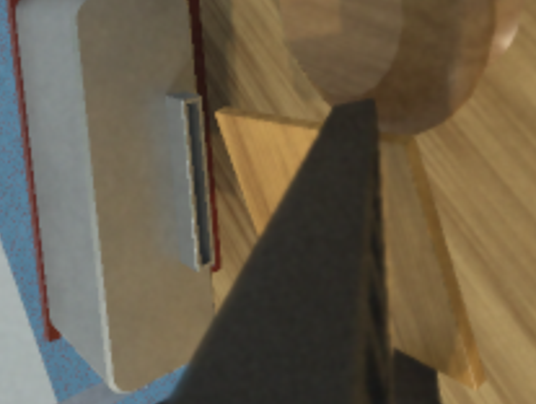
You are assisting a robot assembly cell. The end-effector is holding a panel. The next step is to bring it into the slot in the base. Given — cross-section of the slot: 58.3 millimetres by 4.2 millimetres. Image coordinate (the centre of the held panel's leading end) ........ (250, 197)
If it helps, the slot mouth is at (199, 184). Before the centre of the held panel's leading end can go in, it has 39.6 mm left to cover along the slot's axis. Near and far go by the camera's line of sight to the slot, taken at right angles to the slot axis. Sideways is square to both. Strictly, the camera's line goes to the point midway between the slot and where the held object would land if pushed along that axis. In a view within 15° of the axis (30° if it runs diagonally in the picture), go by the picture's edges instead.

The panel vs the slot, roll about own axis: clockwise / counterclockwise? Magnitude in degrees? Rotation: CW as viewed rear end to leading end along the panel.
counterclockwise, 13 degrees

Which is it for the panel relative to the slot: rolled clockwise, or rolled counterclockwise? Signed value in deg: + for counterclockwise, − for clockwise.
13

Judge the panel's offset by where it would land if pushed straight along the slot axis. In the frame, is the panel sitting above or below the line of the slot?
Above

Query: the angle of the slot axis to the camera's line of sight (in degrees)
33 degrees

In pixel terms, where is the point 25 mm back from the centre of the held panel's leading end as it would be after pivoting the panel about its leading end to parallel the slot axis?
(301, 218)

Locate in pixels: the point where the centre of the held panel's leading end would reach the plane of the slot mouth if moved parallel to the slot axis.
(186, 170)

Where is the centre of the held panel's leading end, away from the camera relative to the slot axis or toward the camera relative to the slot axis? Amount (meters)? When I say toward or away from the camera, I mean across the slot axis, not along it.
toward, 0.0071 m

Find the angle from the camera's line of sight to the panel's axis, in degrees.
31 degrees

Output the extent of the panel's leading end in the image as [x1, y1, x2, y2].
[213, 106, 284, 283]

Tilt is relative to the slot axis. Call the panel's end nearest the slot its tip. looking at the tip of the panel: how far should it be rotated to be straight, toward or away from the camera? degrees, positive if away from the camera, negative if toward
-6°

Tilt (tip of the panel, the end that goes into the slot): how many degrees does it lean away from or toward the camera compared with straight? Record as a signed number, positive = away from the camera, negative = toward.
6°

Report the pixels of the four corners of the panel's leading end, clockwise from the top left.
(213, 112), (224, 106), (284, 276), (275, 283)

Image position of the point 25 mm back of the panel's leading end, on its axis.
(295, 213)

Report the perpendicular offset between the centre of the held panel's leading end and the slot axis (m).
0.0075 m
